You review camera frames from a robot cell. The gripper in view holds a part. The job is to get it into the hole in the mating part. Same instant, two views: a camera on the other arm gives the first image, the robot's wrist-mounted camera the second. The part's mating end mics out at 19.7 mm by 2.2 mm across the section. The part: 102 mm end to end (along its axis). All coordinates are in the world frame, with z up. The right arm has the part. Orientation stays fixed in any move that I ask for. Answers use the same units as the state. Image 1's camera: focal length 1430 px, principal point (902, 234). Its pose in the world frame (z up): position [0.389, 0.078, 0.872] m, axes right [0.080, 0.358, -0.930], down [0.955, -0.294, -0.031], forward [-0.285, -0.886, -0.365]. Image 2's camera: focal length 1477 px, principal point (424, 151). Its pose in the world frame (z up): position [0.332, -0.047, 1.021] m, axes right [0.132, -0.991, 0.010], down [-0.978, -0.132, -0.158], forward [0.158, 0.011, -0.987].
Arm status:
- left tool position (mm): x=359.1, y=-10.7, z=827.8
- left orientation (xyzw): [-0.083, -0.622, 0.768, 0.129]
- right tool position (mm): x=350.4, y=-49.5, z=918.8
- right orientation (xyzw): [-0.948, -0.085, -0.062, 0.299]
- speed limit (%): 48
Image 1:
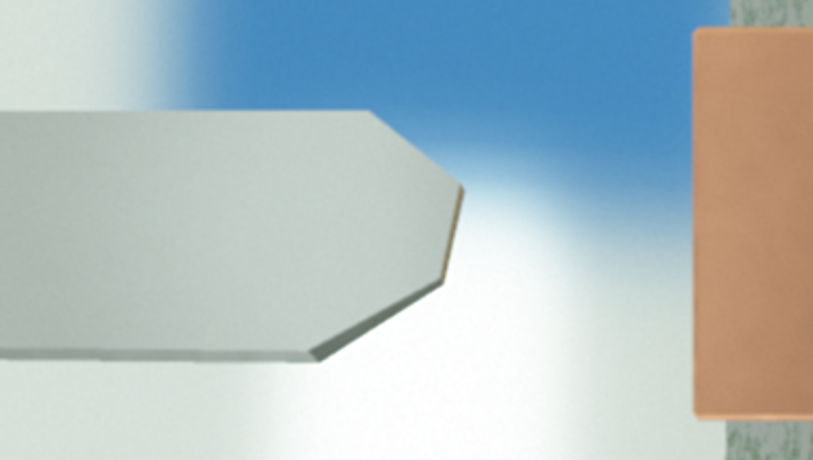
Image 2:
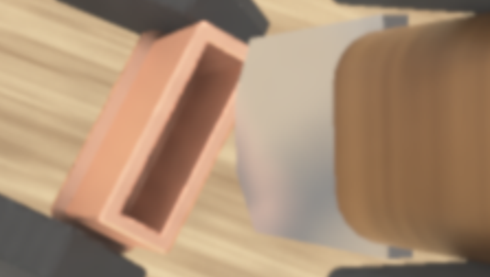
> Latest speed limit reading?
48%

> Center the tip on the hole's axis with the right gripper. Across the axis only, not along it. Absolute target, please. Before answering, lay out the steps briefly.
Now at x=350.4, y=-49.5, z=918.8
Move by x=-0.2, y=1.8, z=0.7
x: 350.4 - 0.2 = 350.2
y: -49.5 + 1.8 = -47.7
z: 918.8 + 0.7 = 919.5
=> x=350.2, y=-47.7, z=919.5
